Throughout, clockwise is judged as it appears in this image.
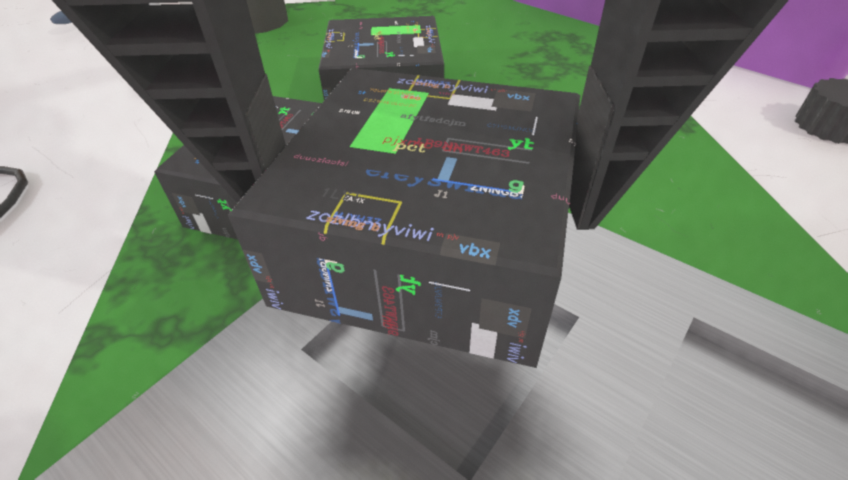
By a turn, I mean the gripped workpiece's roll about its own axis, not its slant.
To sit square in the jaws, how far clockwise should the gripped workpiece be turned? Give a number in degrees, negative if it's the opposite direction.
-16
